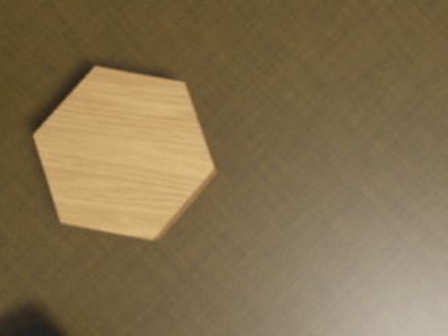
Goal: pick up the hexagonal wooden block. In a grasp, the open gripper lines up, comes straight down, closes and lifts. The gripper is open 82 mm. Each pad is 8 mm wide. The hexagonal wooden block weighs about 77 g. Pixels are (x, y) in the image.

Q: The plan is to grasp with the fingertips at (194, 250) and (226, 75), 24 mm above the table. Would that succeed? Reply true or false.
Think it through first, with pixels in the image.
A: Way in: clear.
The fingers overlap it by 4 mm from their tips.
They meet a corner or a slope.
That's too steep for friction to hold.
Answer: false
